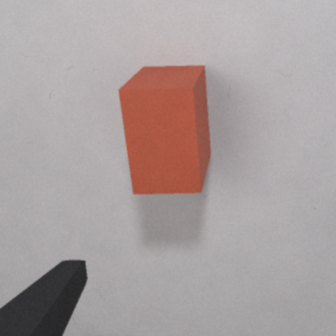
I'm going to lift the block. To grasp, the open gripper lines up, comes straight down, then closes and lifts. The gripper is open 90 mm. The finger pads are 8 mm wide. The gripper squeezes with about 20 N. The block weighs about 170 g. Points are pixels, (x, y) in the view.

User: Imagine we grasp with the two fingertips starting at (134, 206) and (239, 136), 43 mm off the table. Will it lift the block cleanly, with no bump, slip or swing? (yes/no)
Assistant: no
